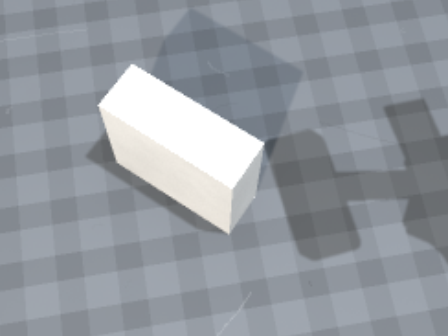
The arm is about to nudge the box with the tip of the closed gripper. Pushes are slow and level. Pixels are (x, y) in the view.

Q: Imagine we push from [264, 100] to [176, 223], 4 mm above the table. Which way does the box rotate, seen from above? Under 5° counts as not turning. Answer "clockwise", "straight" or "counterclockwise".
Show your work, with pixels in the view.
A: In the view, it goes mostly down.
The center of mass is at [183, 153]. Projected to the push's height, it's at [185, 175].
The push's line passes right of the center of mass.
Pushing down, right of the center of mass, turns it clockwise.
Answer: clockwise
